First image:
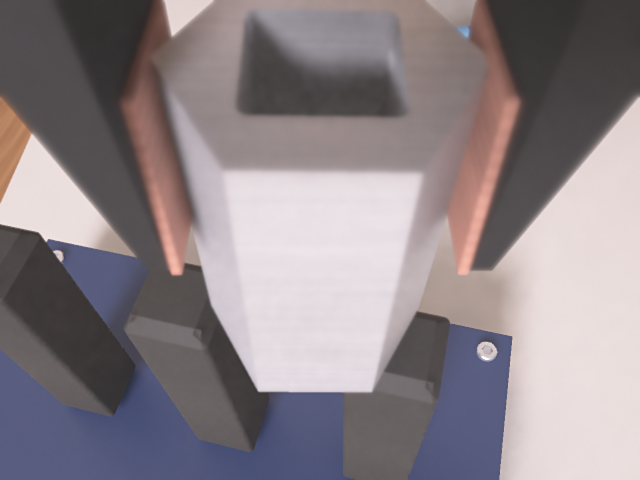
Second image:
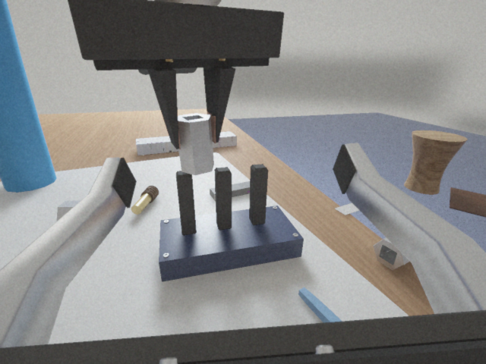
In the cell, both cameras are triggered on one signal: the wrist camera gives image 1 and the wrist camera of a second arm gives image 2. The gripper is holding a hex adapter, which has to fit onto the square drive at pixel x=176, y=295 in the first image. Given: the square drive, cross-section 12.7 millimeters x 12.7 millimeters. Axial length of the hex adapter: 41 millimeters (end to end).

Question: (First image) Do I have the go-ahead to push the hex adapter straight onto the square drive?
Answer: No. Tilt the hex adapter's back end 3 deg left, pivoting on its lower end. Turn it 14 deg clockwise, as seen from its back end. Shift the hex adapter 17.7 mm left and 9.6 mm farther from the camera. Then guide it straight on.
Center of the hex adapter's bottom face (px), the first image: [315, 306]
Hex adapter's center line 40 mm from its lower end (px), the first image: [322, 64]
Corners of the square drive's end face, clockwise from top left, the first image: [156, 257], [223, 271], [198, 336], [127, 319]
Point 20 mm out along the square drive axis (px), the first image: [138, 212]
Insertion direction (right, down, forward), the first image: [0.03, 0.55, 0.84]
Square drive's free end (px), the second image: [222, 169]
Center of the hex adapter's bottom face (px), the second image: [198, 168]
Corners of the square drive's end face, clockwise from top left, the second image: [215, 167], [227, 166], [230, 170], [217, 171]
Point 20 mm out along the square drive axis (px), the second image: [222, 145]
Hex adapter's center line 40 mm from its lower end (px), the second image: [193, 118]
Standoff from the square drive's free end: 3.1 mm
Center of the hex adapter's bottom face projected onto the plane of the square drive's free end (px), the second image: [198, 171]
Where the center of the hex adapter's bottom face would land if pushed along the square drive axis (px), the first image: [316, 317]
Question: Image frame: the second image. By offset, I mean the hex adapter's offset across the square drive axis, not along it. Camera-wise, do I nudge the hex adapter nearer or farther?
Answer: farther
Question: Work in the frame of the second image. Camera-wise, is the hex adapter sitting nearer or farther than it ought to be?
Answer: nearer
